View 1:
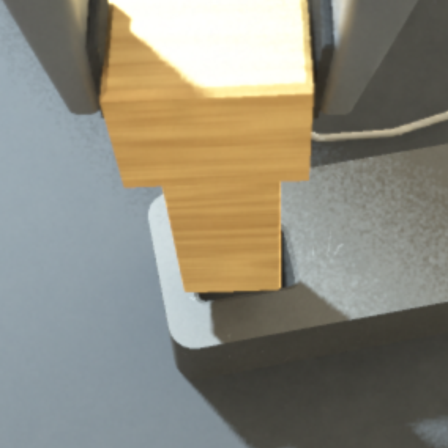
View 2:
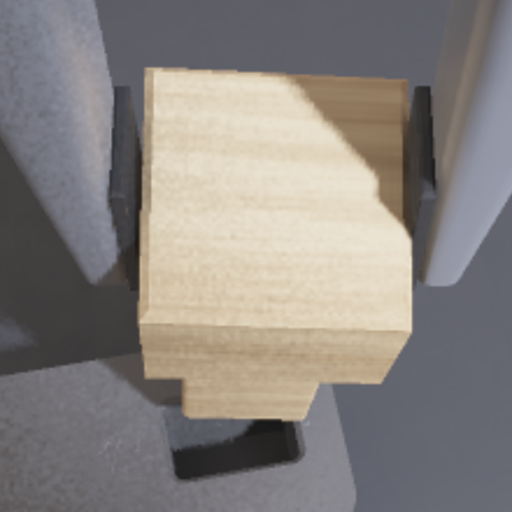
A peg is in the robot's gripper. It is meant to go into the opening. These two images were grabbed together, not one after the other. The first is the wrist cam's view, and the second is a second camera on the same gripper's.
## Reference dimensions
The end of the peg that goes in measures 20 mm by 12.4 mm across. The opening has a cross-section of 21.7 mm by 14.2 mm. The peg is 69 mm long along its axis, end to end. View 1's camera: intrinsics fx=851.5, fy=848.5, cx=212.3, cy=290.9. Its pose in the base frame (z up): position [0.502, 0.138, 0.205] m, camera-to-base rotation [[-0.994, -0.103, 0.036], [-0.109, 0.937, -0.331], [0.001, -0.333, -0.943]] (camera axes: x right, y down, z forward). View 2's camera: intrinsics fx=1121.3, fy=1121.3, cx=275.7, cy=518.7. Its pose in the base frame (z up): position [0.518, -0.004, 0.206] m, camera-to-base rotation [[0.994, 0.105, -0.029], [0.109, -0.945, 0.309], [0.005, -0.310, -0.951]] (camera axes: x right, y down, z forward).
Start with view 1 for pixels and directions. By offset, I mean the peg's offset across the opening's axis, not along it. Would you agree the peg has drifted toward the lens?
Yes
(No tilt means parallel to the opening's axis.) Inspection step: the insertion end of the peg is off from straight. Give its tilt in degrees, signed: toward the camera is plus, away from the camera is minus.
8°
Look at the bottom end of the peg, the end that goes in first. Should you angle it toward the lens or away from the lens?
away
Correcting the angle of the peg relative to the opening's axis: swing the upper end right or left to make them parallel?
Right
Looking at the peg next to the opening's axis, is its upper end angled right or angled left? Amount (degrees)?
5 degrees left
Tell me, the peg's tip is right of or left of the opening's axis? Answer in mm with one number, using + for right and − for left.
-2
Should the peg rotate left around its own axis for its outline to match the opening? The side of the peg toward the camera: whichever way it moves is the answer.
No
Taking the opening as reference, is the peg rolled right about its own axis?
No
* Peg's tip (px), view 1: x=231, y=265
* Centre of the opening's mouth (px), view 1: x=242, y=262
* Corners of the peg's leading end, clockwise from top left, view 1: x=184, y=241, x=278, y=238, x=280, y=289, x=183, y=292
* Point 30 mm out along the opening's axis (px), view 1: x=247, y=205
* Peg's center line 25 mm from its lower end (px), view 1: x=224, y=197
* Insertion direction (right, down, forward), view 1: [0.00, 0.33, 0.94]
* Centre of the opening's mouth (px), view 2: x=231, y=430
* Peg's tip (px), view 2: x=245, y=381
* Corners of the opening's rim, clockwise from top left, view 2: x=161, y=403, x=285, y=382, x=301, y=456, x=175, y=479
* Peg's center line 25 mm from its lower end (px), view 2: x=253, y=332
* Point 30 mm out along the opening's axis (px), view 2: x=224, y=350
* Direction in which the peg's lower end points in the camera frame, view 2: [-0.08, 0.16, 0.98]
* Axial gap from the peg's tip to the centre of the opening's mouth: 10 mm
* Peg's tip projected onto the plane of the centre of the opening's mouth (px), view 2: x=246, y=406
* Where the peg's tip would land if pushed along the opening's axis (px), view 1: x=230, y=281
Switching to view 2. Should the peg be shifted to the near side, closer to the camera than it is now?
Yes
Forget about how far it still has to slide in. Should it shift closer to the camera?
Yes
